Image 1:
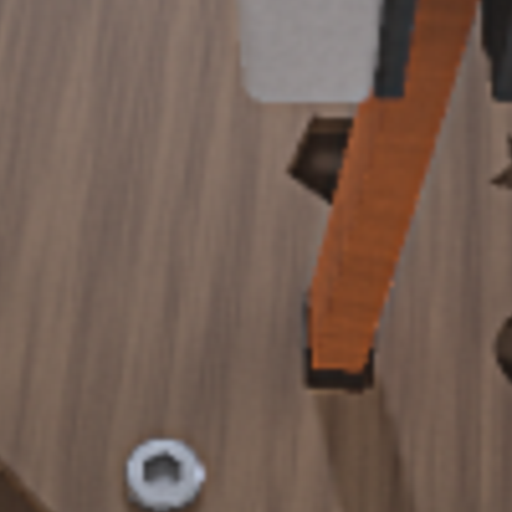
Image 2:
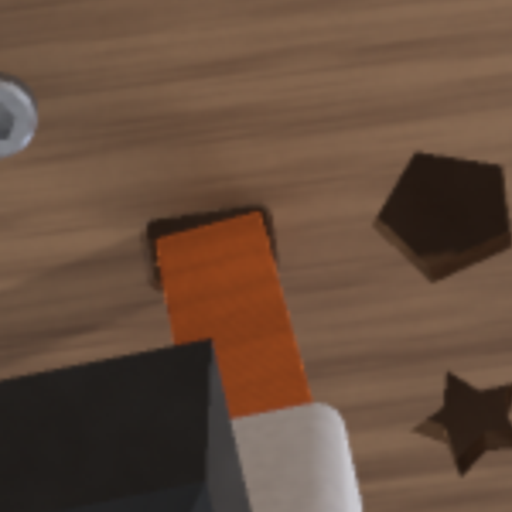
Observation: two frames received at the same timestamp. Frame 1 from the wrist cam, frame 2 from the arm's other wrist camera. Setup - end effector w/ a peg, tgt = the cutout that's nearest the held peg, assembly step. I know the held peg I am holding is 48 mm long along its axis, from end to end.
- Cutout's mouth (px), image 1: (338, 338)
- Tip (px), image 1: (335, 329)
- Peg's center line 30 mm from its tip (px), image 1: (414, 55)
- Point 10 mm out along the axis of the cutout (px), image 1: (347, 273)
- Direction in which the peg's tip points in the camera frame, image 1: [-0.05, 0.69, 0.72]
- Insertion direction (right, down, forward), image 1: [0.07, 0.60, 0.80]
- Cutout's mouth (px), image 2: (209, 247)
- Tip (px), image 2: (213, 249)
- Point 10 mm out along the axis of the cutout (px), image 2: (205, 322)
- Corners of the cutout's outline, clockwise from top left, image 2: (144, 223), (264, 207), (274, 271), (154, 287)
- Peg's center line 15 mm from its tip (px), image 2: (243, 382)
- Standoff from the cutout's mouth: 0.8 mm
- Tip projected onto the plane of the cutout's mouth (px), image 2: (213, 243)
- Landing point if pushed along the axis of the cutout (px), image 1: (334, 334)
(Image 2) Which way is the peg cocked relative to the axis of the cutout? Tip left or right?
Left
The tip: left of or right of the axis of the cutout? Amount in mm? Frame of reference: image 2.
Right, 0.3 mm
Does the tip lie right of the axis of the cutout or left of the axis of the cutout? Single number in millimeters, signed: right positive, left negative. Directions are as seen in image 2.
0.3
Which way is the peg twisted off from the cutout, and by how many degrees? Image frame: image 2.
Counterclockwise, 4°
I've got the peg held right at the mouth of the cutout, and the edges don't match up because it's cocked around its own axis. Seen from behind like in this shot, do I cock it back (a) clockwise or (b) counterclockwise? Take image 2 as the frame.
a
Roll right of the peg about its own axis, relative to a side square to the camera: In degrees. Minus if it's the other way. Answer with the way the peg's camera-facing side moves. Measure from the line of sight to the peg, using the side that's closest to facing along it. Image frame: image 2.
0
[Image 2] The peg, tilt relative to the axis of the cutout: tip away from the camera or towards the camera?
Towards
